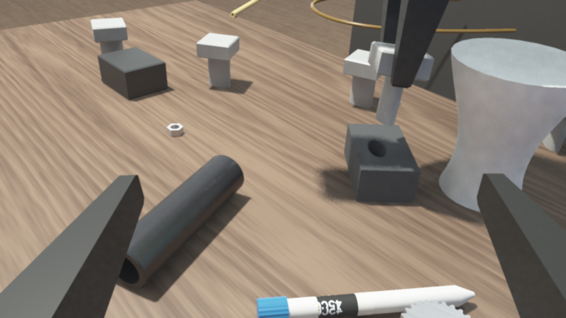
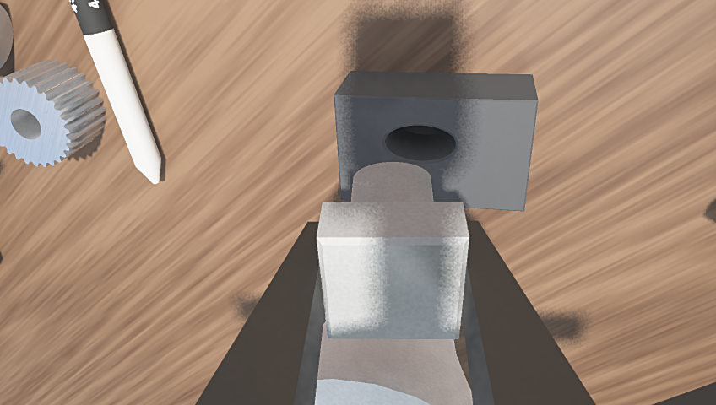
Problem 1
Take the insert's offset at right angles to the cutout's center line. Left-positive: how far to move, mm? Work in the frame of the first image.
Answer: 1.5 mm
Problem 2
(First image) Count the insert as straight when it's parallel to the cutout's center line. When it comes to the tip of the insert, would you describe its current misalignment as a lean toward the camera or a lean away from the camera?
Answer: Toward
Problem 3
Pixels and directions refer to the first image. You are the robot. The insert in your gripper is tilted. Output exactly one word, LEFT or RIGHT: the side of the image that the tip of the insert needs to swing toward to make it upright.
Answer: RIGHT
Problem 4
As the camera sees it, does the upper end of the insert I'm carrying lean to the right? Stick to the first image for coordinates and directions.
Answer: Yes
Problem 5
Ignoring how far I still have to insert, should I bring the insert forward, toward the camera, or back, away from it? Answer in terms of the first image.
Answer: I should bring it back.
